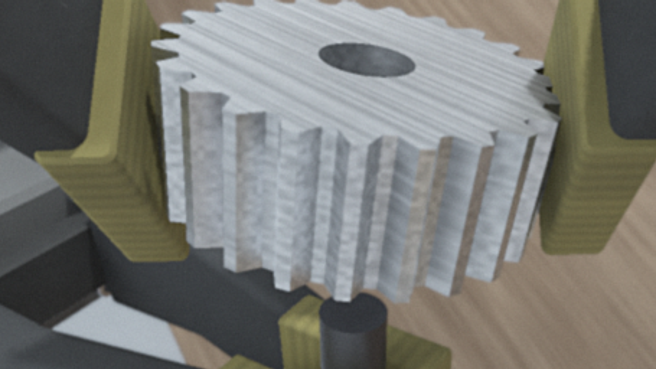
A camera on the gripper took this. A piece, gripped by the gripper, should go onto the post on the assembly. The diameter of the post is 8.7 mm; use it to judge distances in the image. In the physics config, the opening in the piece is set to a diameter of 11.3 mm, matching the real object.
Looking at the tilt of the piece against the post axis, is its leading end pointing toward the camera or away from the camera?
Toward

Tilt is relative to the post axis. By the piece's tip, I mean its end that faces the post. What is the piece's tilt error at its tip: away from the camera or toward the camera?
The tip is off by 2° toward the camera.

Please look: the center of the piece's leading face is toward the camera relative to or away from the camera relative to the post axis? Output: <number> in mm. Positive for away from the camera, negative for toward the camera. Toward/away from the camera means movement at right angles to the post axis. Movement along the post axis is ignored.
11.3

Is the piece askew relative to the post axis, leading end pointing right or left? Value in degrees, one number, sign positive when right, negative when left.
-6

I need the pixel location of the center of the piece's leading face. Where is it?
(352, 196)

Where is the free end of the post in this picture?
(353, 311)

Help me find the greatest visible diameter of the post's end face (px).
69

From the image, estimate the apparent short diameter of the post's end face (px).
42

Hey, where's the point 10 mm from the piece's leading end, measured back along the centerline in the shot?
(360, 121)

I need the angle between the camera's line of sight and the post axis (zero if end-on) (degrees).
52

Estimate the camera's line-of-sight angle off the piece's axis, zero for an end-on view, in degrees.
63

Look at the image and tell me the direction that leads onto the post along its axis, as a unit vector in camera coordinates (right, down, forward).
[-0.04, 0.75, 0.66]

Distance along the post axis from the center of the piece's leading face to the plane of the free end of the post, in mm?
10.0 mm

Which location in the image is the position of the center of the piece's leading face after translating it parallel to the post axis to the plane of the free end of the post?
(352, 261)
